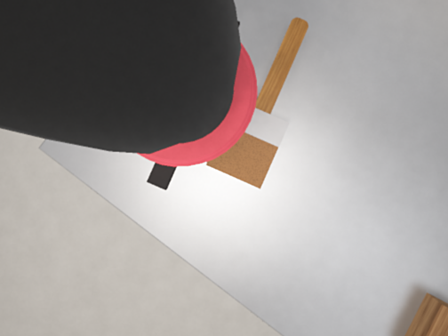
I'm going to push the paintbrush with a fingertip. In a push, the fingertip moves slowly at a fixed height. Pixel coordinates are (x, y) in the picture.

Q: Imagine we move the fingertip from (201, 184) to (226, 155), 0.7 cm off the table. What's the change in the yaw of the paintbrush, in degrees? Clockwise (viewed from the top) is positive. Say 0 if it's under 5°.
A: 0
